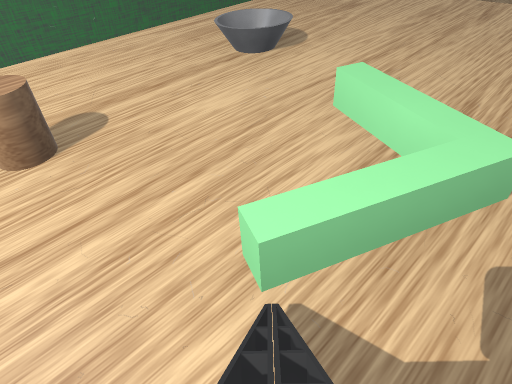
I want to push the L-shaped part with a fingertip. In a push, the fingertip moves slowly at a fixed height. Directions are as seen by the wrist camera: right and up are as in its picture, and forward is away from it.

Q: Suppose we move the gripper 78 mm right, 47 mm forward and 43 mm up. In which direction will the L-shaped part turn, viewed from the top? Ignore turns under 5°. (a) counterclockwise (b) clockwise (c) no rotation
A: c
